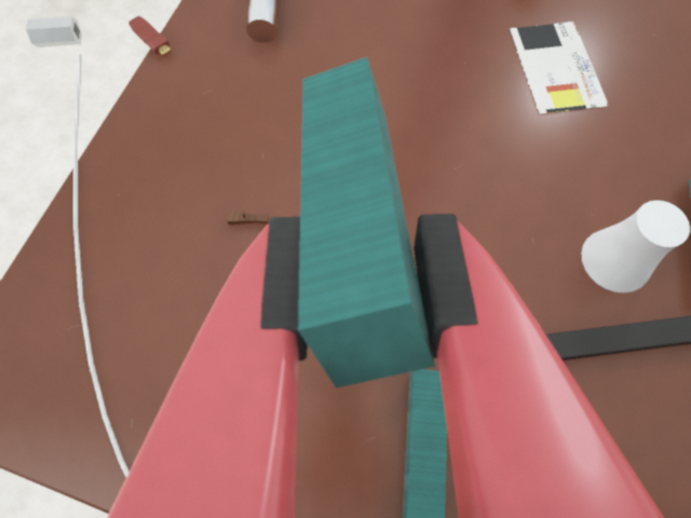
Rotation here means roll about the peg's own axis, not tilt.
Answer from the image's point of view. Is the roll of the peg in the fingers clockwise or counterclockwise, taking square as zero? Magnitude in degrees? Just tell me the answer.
counterclockwise, 18.0°

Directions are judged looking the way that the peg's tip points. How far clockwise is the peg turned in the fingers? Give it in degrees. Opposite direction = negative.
-18.0

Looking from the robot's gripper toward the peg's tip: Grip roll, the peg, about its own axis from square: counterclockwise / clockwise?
counterclockwise

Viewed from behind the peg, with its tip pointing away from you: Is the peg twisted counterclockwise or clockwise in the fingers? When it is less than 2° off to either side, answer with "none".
counterclockwise
